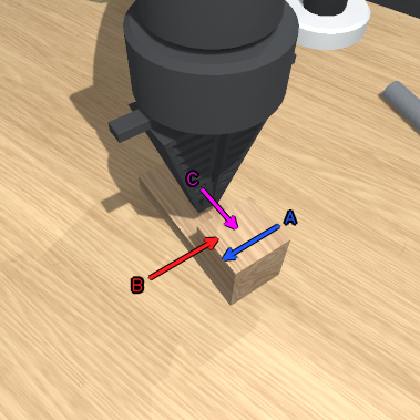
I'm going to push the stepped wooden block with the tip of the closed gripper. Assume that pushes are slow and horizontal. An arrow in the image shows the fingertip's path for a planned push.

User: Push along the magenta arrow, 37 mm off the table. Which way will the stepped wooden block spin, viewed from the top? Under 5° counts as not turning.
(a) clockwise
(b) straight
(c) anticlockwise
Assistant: b
